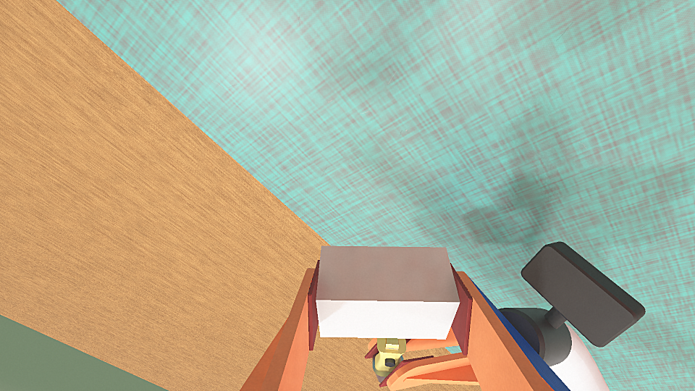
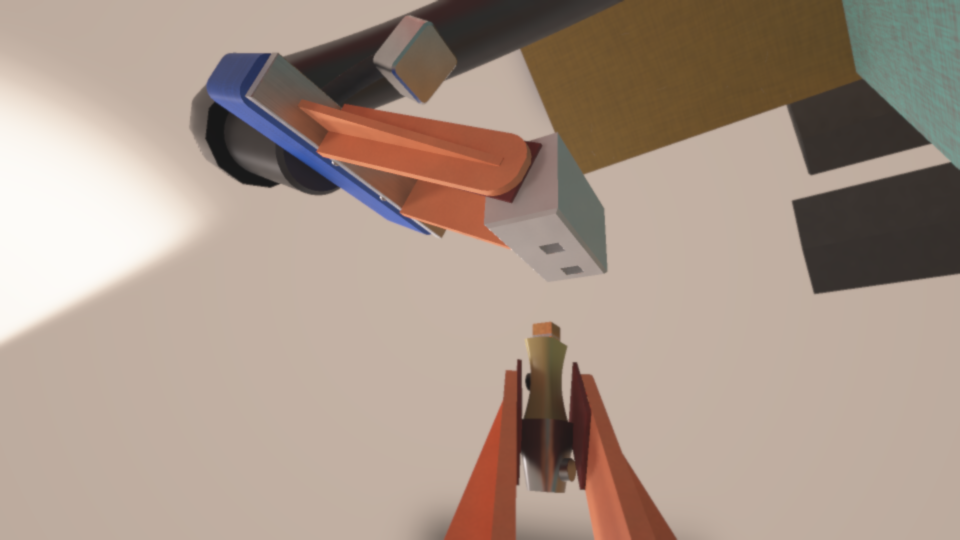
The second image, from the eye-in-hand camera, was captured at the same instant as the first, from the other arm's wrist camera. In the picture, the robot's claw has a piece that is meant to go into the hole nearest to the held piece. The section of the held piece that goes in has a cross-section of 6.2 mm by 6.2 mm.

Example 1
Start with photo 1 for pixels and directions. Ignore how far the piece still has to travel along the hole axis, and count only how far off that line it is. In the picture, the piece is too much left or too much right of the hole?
Too much right

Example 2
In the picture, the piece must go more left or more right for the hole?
More left
